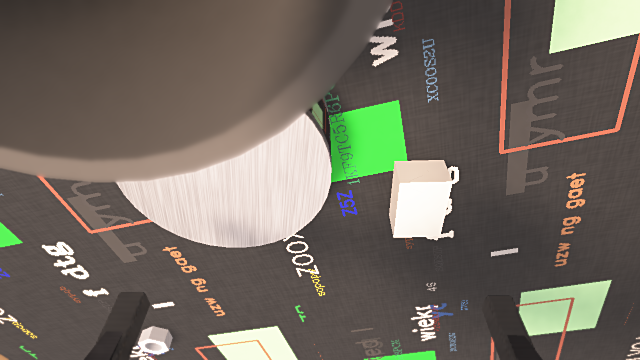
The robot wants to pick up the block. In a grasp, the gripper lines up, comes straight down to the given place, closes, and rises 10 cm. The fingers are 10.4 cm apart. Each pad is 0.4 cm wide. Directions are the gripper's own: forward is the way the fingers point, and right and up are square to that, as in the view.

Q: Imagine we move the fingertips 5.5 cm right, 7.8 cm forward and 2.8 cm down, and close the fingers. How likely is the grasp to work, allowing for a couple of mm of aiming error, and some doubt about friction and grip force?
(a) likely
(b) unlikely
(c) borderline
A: a

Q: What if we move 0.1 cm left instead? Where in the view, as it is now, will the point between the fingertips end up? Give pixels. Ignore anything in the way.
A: (312, 299)

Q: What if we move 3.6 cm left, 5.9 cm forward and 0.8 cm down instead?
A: (236, 192)

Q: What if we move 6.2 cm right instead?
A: (513, 301)

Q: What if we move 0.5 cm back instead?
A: (316, 313)
